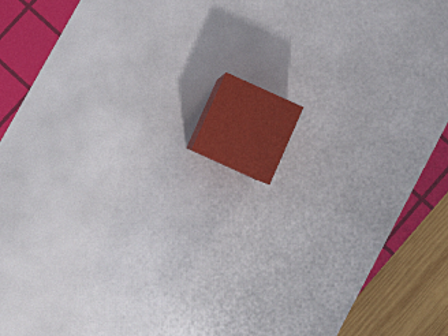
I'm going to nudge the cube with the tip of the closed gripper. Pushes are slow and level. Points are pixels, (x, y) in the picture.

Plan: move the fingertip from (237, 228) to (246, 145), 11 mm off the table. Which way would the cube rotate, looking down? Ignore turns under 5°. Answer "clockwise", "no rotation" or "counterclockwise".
counterclockwise
